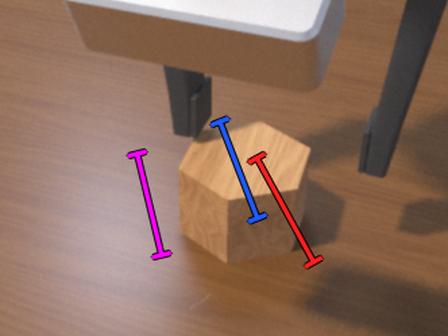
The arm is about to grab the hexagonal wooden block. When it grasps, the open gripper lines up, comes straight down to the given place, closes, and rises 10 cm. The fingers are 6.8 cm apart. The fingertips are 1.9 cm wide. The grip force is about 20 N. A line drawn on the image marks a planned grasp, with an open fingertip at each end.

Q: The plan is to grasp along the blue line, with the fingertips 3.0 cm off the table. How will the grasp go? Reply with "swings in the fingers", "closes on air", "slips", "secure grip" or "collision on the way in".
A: secure grip
